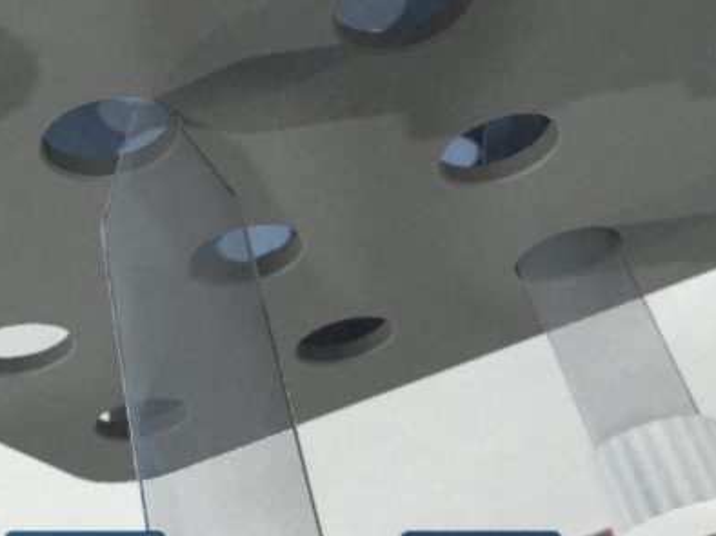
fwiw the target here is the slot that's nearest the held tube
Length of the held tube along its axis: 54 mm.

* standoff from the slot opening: 0 mm
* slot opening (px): (111, 141)
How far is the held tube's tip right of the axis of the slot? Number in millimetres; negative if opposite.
4
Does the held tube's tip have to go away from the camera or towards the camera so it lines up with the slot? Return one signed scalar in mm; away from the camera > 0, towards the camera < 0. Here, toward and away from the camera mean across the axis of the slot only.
4
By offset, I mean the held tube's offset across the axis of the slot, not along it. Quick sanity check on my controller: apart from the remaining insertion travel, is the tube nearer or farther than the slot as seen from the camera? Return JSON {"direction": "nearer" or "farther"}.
{"direction": "nearer"}
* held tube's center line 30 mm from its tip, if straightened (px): (214, 456)
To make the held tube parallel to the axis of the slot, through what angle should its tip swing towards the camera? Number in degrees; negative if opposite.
-0.1
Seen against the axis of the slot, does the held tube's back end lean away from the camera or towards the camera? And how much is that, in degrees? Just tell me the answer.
away, 0.1°
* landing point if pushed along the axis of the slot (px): (149, 110)
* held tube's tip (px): (149, 112)
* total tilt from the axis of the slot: 0.6°
